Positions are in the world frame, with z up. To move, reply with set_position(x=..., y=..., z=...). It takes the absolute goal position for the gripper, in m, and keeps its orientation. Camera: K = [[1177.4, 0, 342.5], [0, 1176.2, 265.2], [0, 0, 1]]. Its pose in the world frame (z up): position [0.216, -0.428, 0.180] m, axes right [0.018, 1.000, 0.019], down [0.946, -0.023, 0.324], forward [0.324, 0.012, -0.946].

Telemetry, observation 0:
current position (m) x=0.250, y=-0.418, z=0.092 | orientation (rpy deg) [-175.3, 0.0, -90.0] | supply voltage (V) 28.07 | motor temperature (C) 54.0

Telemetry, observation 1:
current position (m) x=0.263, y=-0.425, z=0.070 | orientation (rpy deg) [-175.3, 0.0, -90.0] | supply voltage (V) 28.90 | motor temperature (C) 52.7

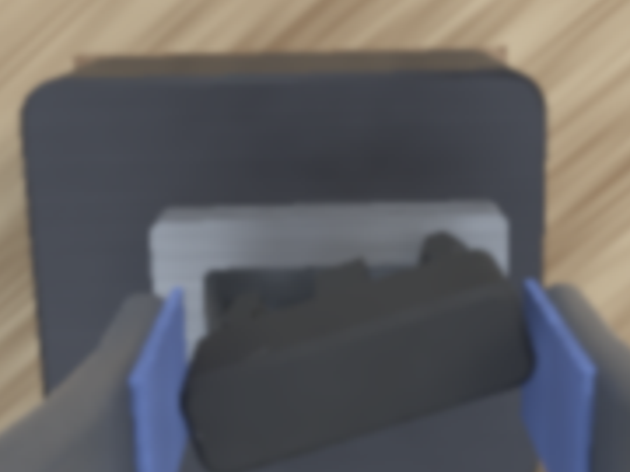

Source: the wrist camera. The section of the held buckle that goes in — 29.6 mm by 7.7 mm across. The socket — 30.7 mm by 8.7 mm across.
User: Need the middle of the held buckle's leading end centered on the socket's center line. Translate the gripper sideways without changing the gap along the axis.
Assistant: set_position(x=0.264, y=-0.427, z=0.070)
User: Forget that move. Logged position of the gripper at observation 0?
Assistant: x=0.250, y=-0.418, z=0.092
